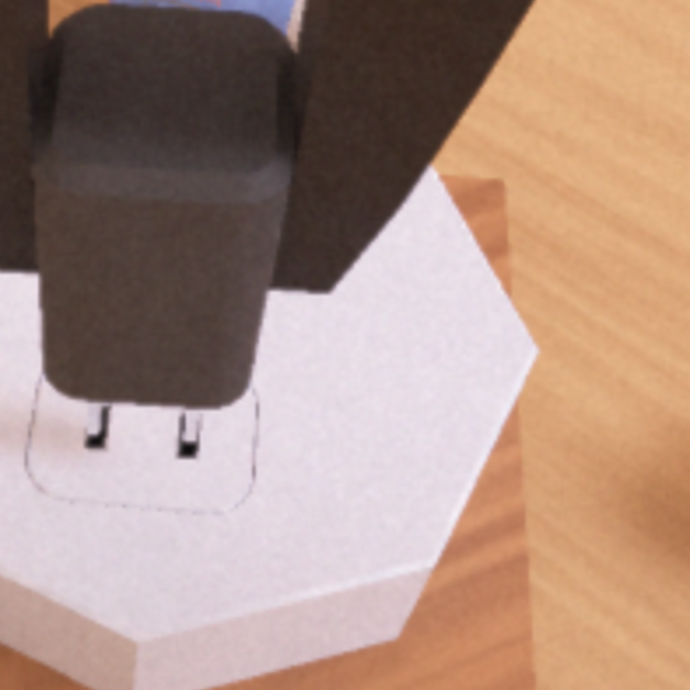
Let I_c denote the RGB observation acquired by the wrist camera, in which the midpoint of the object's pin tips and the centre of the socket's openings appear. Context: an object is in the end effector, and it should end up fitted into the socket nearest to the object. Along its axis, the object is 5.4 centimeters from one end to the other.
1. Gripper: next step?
Move the object 4 mm away from the viewer. Then slide it straight in.
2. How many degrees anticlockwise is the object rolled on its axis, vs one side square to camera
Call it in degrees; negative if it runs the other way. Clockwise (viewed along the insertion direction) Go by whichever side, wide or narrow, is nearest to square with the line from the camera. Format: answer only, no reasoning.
0
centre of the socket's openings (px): (143, 430)
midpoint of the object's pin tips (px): (142, 420)
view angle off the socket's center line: 35°
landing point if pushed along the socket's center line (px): (140, 454)
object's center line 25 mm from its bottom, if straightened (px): (152, 292)
